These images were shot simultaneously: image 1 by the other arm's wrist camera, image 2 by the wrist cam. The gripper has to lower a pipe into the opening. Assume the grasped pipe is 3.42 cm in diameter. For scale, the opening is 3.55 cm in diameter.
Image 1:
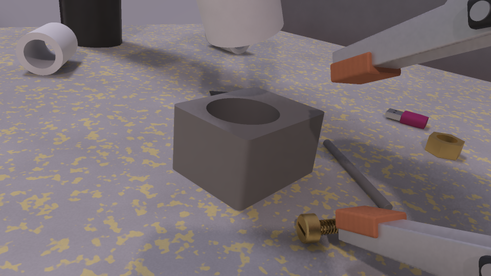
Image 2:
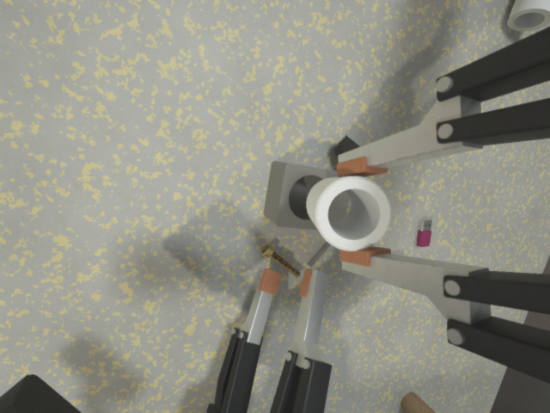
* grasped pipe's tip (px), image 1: (244,29)
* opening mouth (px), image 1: (243,110)
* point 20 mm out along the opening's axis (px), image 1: (247,69)
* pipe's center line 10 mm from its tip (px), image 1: (240,7)
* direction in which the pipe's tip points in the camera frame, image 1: [0.19, 0.77, 0.60]
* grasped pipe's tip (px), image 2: (332,204)
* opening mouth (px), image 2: (309,197)
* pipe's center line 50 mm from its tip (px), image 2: (352,213)
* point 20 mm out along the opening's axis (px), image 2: (322,202)
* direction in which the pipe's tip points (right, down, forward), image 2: [0.04, -0.09, 0.99]
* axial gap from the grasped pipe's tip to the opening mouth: 37.4 mm
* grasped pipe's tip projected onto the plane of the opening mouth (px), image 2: (307,194)
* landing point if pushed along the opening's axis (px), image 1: (236,109)
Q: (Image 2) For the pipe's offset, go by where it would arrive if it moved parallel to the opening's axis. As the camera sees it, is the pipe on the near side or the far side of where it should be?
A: the near side
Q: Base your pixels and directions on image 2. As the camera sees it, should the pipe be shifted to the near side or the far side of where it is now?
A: the far side
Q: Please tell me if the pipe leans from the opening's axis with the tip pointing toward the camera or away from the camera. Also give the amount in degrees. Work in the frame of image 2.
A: away, 22 degrees
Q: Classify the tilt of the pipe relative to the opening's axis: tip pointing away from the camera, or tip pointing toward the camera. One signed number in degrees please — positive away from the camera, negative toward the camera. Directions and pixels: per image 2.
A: 22
